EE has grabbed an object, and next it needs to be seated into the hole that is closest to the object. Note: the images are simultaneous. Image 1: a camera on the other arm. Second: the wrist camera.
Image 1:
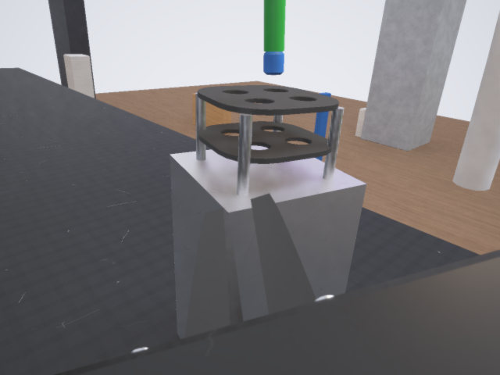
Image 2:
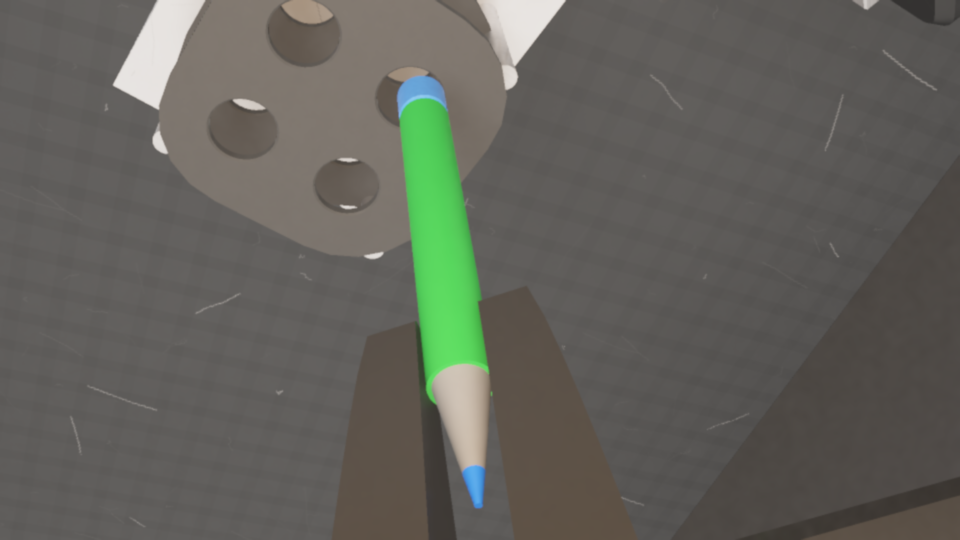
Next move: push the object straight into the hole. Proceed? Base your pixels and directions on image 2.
Not yet. Swing the object's rear end 3° toward the camera, pivoting on its leading end. Move the object 2 mm left and 6 mm away from the camera. Then guide it straight in.
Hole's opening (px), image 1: (259, 100)
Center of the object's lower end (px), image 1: (273, 74)
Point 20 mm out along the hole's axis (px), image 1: (262, 49)
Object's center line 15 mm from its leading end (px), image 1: (274, 33)
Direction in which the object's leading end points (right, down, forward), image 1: [0.01, 0.92, 0.40]
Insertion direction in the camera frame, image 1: [-0.05, 0.91, 0.40]
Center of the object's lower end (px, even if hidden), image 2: (420, 94)
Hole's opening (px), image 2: (410, 99)
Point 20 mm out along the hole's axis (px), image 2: (415, 150)
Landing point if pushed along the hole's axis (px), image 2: (417, 68)
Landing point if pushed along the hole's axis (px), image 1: (271, 102)
